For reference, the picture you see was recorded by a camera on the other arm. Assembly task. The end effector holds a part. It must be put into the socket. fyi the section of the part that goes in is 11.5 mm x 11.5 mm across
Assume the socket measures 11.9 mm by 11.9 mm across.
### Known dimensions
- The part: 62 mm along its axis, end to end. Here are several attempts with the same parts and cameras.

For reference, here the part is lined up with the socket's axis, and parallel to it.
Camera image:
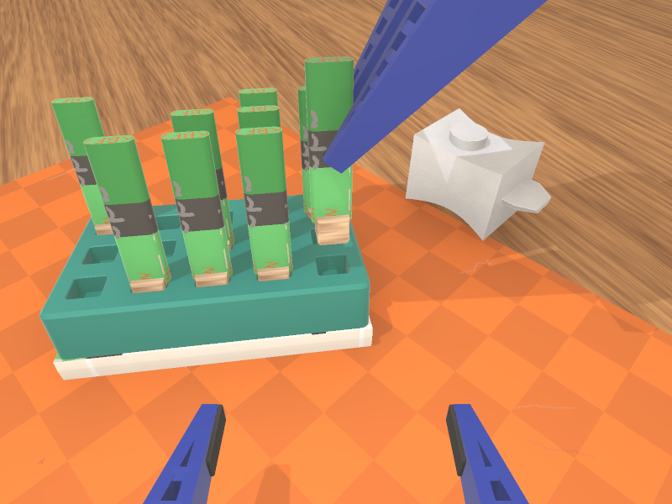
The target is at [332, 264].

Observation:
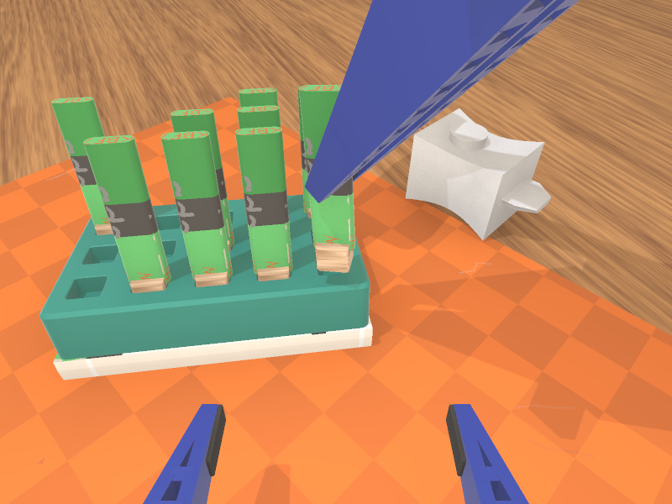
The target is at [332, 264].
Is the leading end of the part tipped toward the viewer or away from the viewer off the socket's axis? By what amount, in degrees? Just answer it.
0 deg
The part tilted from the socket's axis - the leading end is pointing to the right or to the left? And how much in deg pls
3 deg right
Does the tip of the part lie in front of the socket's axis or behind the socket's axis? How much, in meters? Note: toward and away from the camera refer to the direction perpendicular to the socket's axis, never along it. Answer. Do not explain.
0.009 m in front
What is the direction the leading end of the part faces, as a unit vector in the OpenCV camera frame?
[0.05, 0.82, 0.57]

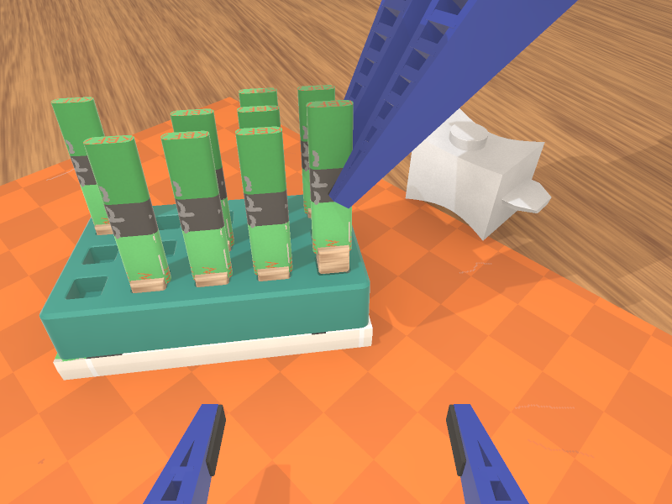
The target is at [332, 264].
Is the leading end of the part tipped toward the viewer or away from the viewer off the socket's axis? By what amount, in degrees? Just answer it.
0 deg
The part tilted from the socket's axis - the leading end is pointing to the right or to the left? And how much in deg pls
0 deg
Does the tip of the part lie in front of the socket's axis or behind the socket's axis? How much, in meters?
0.000 m
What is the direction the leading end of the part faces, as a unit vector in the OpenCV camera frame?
[0.01, 0.81, 0.58]

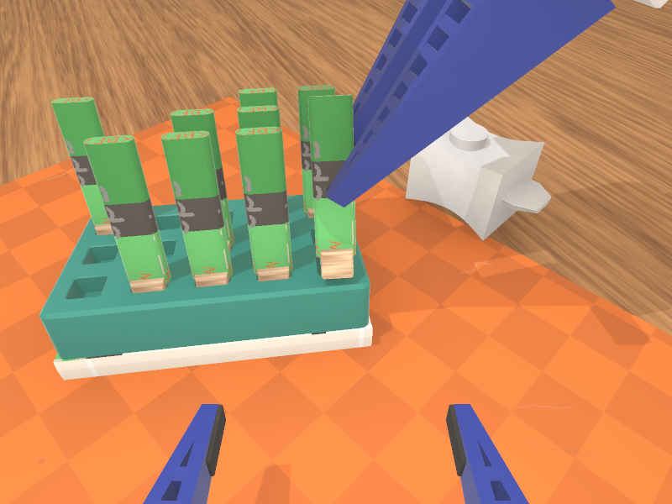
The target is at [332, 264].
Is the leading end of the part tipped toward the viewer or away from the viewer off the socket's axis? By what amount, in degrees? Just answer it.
15 deg toward
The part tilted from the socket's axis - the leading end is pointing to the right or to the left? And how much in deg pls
1 deg right
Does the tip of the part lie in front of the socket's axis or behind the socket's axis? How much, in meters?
0.008 m in front
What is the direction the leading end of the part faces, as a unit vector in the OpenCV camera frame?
[0.04, 0.94, 0.34]

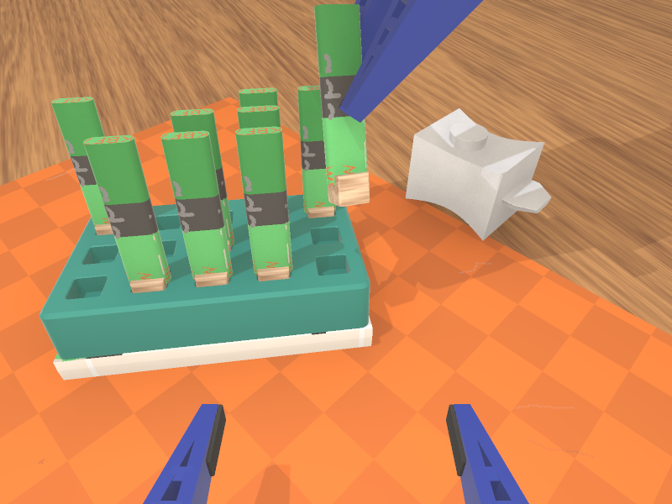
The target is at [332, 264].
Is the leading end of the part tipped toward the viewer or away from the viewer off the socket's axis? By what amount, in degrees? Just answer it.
18 deg toward
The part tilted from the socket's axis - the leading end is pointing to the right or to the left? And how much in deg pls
4 deg right
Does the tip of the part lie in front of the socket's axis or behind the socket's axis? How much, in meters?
0.001 m in front
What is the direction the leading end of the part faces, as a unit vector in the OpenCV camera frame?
[0.07, 0.95, 0.30]

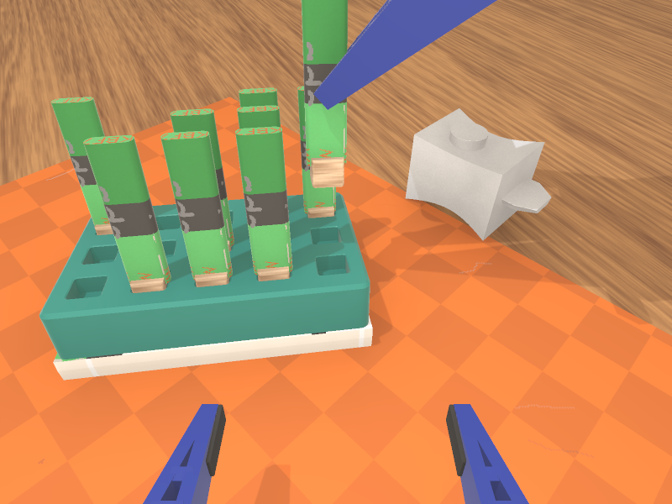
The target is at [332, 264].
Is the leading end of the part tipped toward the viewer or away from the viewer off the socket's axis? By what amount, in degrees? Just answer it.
8 deg toward
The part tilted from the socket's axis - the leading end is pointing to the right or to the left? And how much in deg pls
1 deg left
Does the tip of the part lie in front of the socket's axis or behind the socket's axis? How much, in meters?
0.012 m behind
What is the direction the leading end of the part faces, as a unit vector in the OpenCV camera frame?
[0.00, 0.88, 0.47]
